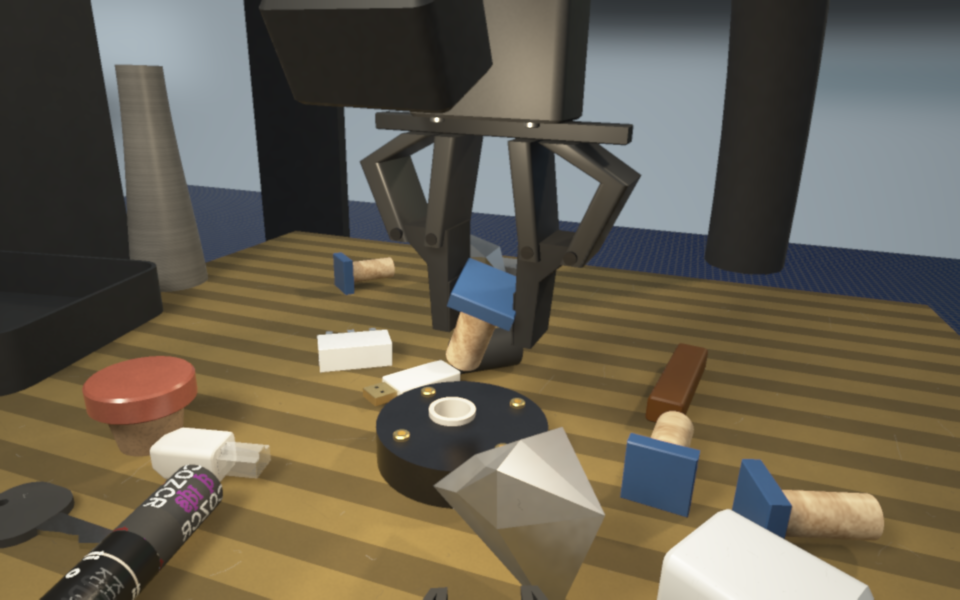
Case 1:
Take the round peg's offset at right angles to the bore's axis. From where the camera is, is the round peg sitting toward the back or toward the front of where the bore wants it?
back
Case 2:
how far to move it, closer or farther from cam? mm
closer, 10 mm
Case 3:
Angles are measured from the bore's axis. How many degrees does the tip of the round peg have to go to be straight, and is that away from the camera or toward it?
22°, toward the camera
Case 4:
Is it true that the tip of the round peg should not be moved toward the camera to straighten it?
No
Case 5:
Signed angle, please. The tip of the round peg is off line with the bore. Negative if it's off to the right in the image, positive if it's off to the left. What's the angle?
14°
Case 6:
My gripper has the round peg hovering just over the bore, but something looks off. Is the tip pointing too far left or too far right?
Too far left.
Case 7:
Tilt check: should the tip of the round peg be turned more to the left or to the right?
right
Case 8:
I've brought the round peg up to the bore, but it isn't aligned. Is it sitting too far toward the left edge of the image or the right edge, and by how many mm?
The right edge, 4 mm
